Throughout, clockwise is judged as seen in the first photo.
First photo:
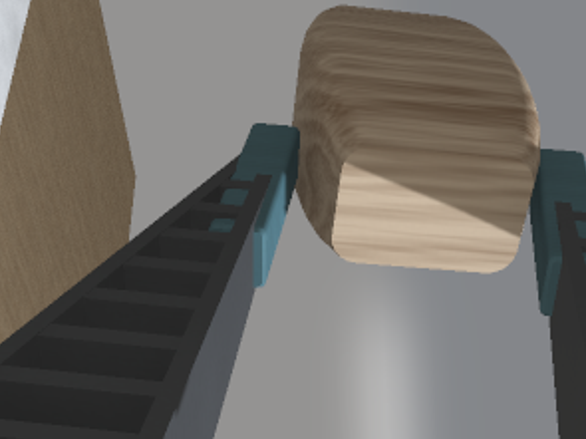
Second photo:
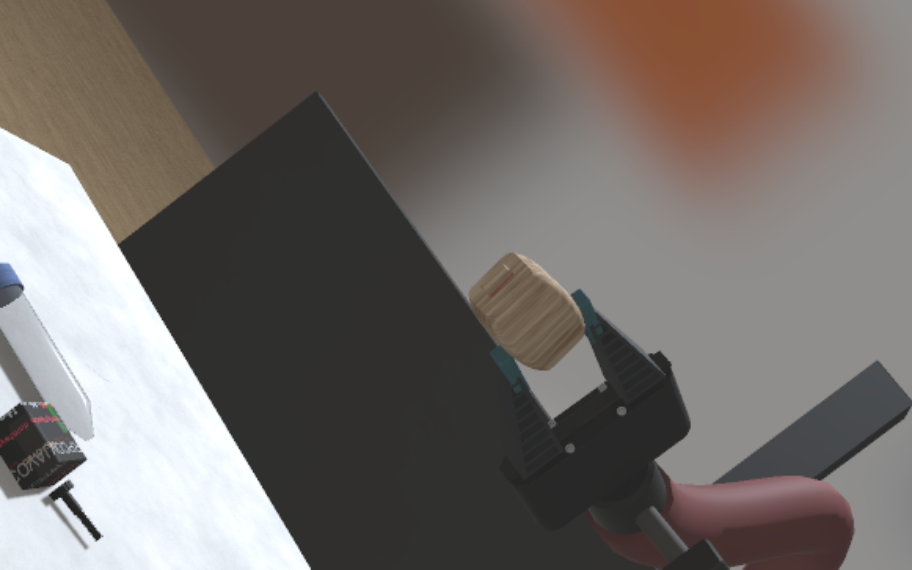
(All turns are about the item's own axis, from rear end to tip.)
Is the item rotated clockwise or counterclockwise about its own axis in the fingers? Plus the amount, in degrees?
Clockwise, 4.5°
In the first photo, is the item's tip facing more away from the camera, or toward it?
Away
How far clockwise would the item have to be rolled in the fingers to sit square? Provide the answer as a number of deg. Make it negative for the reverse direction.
-4.5
